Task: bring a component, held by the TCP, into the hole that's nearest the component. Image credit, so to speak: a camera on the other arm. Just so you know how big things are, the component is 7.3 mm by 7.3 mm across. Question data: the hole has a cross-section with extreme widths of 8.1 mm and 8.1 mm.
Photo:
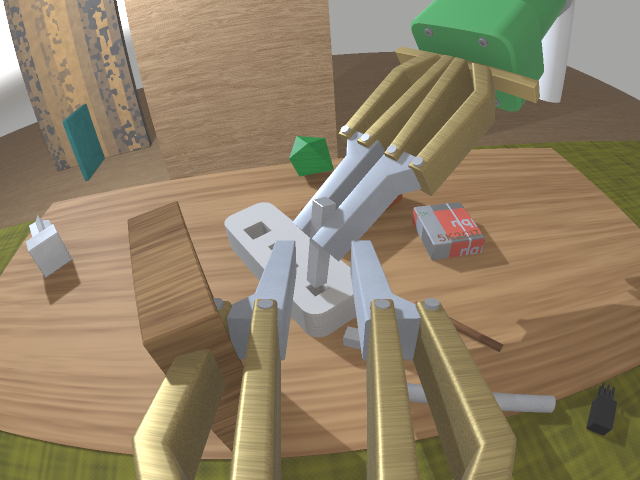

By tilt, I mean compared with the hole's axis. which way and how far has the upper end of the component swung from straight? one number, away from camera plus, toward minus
+5°
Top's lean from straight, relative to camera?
5° away from the camera.
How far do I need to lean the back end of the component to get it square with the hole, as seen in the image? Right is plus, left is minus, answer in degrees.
-9°
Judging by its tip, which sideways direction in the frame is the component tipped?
Left
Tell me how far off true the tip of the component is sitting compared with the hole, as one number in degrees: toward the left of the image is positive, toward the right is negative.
9°
